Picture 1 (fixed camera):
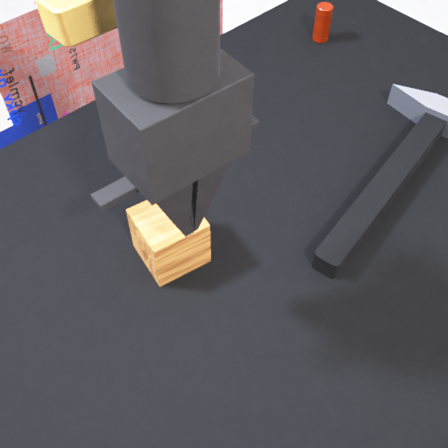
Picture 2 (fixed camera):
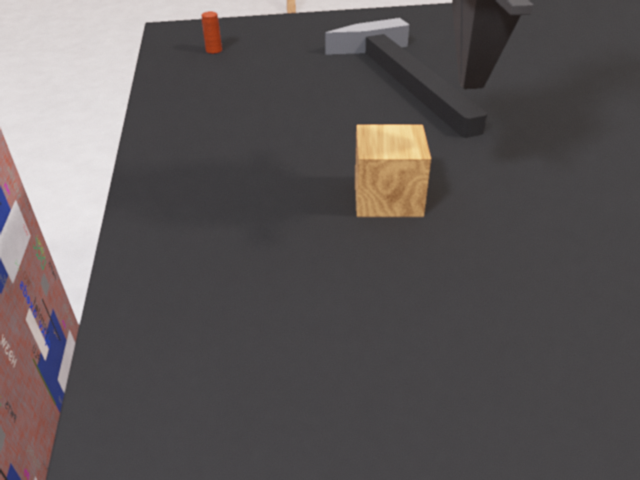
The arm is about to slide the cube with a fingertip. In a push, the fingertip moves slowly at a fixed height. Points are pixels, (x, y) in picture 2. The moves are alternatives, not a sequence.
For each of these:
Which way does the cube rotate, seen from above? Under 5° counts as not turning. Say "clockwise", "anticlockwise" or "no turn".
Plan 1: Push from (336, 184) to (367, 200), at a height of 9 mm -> anticlockwise
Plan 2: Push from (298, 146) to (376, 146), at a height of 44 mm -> clockwise
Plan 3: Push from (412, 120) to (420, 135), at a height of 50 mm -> clockwise
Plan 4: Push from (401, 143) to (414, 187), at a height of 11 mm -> clockwise
